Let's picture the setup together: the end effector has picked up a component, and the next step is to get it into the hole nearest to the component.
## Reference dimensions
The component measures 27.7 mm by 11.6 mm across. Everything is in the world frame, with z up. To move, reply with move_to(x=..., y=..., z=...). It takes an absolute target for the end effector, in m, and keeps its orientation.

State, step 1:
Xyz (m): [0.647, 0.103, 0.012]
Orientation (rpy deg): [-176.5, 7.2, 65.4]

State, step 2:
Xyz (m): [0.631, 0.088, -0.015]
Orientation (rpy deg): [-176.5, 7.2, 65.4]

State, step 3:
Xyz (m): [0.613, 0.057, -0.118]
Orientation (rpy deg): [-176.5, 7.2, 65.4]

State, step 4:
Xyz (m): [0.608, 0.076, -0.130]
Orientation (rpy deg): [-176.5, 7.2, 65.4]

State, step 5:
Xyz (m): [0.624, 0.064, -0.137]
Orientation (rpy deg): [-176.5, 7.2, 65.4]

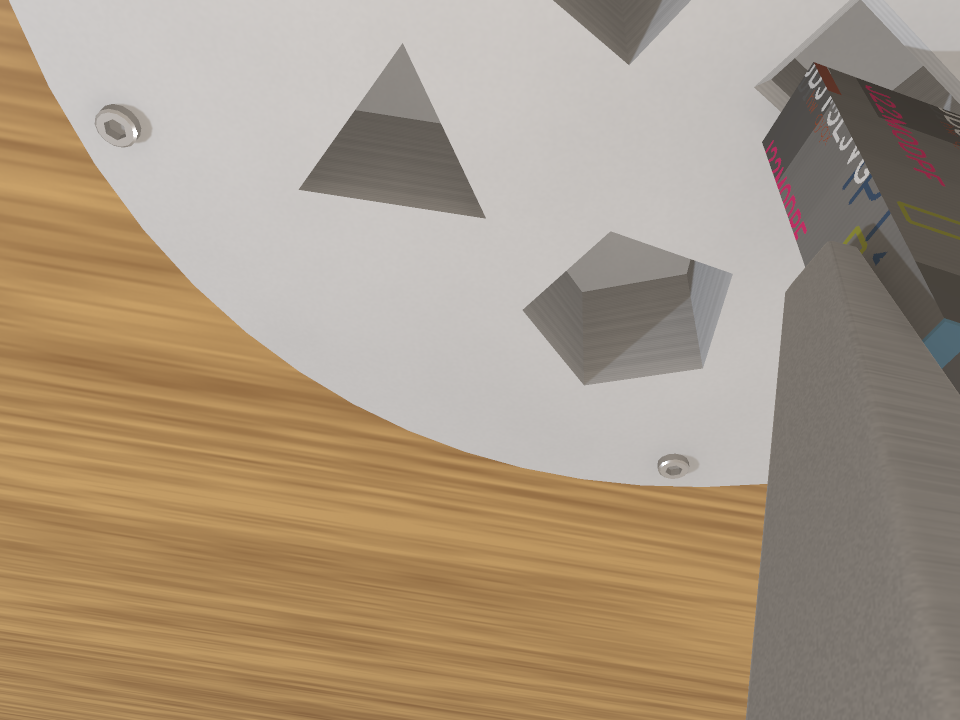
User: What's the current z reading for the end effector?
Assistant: -0.137
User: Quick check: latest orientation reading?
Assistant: [-176.5, 7.2, 65.4]
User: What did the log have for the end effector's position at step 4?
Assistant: [0.608, 0.076, -0.130]
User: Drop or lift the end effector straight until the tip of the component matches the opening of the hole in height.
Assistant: move_to(x=0.624, y=0.064, z=-0.140)
